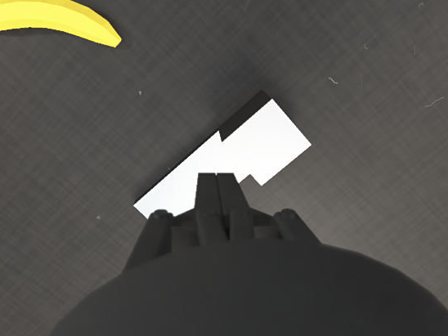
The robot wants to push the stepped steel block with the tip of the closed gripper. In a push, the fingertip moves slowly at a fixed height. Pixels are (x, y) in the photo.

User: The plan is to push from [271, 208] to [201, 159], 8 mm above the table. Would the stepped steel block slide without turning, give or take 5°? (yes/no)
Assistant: no
